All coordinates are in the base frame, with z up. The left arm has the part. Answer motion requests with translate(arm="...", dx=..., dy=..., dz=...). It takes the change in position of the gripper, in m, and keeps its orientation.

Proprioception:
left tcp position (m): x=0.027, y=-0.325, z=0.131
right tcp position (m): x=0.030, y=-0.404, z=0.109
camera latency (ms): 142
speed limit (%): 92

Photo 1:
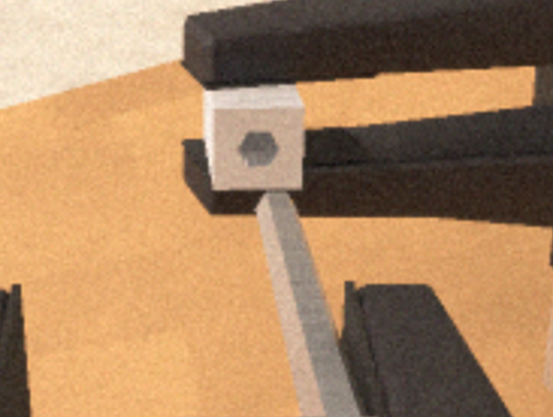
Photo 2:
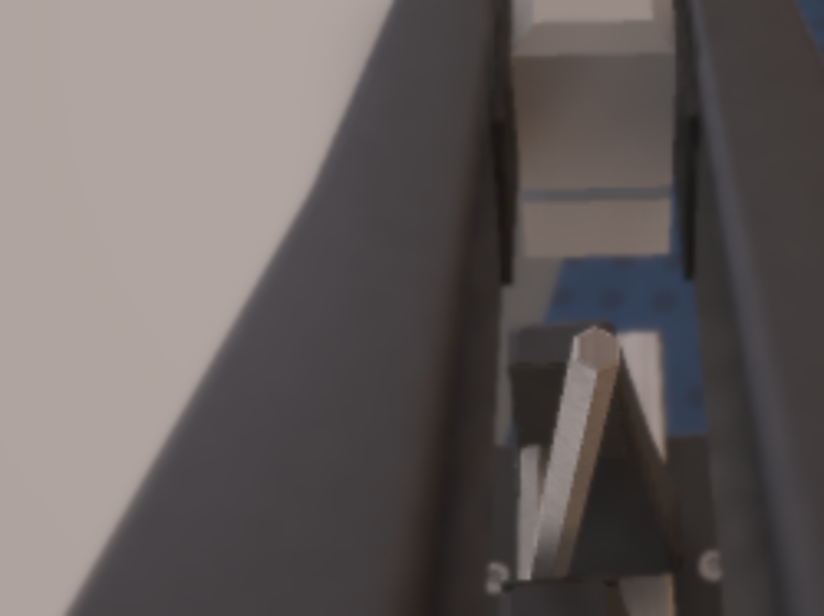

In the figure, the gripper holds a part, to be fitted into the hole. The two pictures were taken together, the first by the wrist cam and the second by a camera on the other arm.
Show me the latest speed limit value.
92%
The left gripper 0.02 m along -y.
translate(arm="left", dx=0.000, dy=-0.020, dz=0.000)
